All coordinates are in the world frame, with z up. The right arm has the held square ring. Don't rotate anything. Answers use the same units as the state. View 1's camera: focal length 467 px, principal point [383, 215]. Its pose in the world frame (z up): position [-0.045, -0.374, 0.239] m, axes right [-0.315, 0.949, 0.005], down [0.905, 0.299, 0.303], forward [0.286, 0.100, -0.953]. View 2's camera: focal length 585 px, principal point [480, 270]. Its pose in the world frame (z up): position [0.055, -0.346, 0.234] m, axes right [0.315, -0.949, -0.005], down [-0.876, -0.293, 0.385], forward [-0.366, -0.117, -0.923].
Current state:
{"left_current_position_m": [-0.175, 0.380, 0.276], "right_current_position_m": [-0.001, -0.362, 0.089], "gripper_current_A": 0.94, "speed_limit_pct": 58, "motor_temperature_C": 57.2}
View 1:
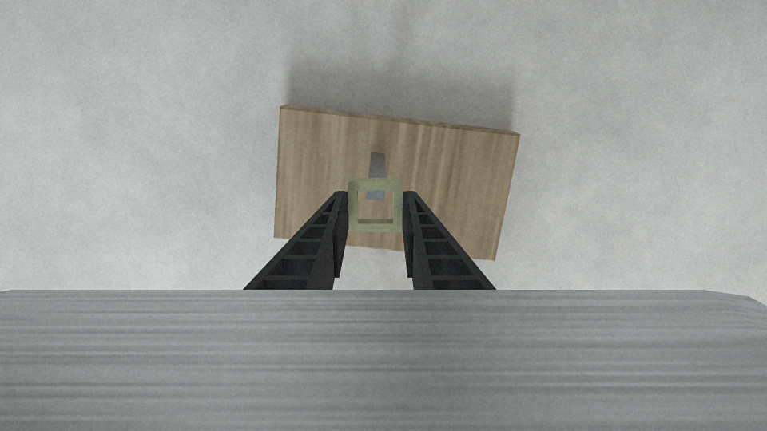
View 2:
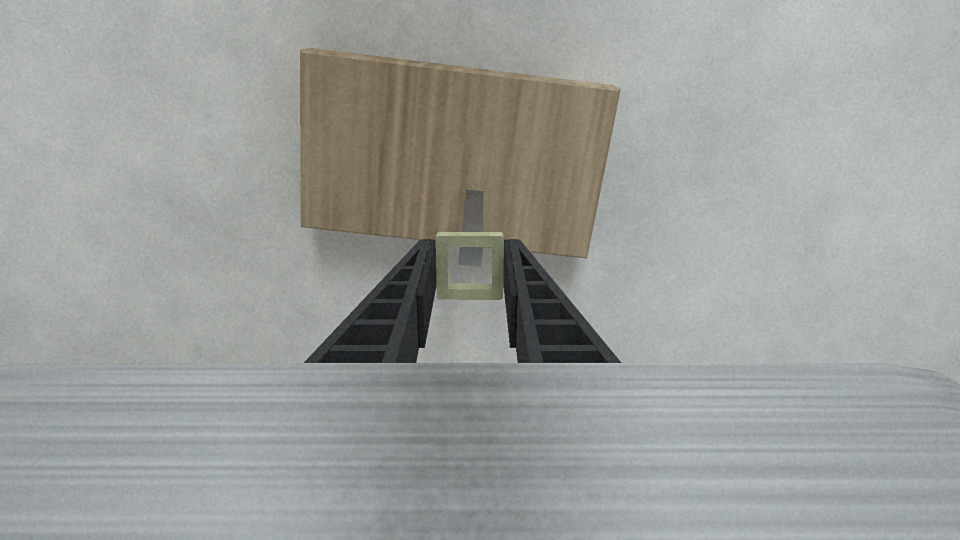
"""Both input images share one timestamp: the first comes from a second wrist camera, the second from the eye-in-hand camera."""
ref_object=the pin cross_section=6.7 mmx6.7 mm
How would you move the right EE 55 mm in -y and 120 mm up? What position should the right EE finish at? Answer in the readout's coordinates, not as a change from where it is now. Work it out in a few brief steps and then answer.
Now at [-0.001, -0.362, 0.089]
Move by [0.000, -0.055, 0.120]
x: -0.001 + 0.000 = -0.001
y: -0.362 - 0.055 = -0.417
z: 0.089 + 0.120 = 0.209
Answer: [-0.001, -0.417, 0.209]
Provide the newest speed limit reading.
58%
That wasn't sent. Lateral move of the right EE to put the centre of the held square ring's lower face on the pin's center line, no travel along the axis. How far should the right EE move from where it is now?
[-0.001, 0.000, 0.000]
